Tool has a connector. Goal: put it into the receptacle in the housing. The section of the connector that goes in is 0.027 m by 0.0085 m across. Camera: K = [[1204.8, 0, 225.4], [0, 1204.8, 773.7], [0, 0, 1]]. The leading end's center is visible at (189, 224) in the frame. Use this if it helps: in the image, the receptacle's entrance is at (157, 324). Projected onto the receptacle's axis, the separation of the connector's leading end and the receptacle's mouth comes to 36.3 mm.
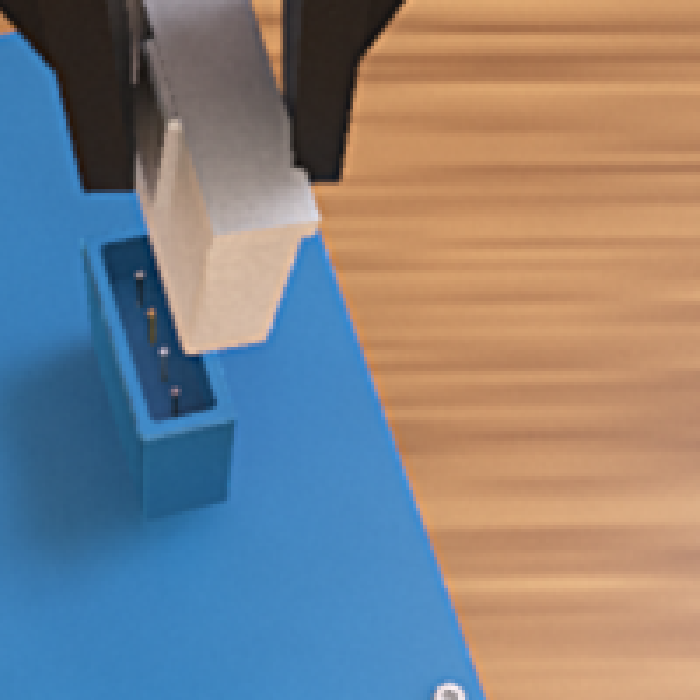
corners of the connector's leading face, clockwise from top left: (112, 109), (194, 98), (268, 341), (184, 356)
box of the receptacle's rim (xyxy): [97, 230, 218, 423]
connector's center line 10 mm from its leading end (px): (204, 154)
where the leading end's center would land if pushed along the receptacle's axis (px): (186, 424)

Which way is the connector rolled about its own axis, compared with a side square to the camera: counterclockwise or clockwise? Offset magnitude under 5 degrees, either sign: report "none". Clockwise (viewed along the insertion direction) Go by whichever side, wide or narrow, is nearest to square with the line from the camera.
counterclockwise

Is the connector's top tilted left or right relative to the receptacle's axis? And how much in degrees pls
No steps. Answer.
right, 7 degrees

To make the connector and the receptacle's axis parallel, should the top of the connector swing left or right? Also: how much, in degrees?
left, 7 degrees

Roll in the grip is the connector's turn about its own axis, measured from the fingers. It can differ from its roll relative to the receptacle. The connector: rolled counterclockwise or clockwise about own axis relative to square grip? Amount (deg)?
counterclockwise, 14 degrees

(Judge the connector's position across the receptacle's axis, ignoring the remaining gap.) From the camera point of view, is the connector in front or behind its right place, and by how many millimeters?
In front, 14 mm

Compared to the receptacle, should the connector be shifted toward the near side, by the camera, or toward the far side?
Toward the far side, 14 mm.

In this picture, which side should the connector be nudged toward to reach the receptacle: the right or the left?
It should be nudged toward the left.

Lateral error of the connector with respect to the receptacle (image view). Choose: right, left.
Right
